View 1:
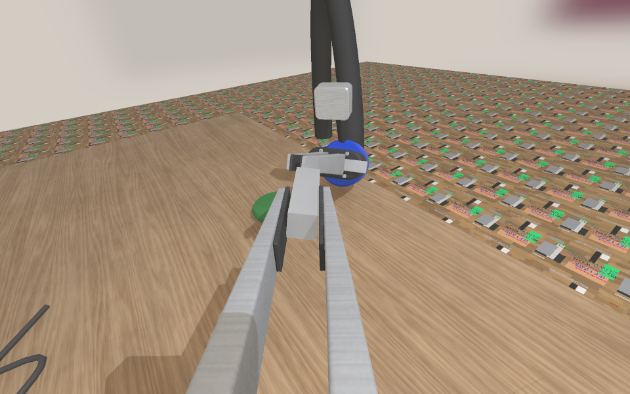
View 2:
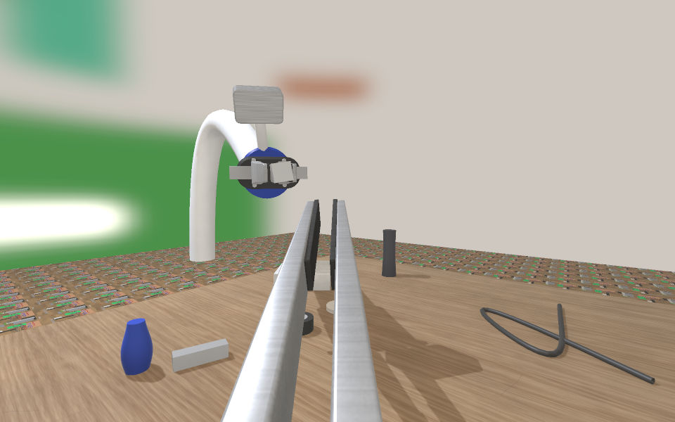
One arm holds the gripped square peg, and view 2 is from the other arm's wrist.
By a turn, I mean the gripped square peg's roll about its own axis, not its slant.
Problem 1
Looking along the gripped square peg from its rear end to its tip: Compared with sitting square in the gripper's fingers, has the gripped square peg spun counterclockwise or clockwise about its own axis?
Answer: clockwise

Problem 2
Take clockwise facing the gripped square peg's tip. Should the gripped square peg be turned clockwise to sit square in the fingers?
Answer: yes

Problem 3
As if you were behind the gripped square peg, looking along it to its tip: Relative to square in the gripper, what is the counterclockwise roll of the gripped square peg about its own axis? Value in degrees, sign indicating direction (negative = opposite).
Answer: -8.6

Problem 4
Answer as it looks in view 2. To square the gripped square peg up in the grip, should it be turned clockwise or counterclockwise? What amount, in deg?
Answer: 8.6 degrees clockwise
